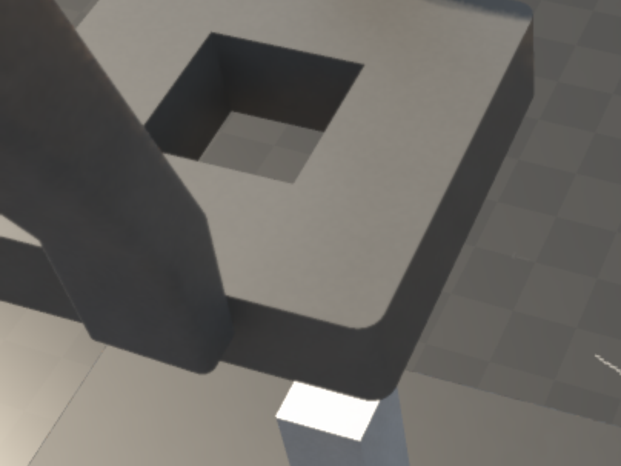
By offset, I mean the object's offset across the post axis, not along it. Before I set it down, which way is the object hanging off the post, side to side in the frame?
Left
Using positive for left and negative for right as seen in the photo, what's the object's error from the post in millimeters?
+2 mm
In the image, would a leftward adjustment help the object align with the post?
No
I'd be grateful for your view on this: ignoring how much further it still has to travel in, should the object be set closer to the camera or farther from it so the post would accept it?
closer
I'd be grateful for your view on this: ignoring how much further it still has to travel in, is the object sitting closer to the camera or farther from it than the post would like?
farther
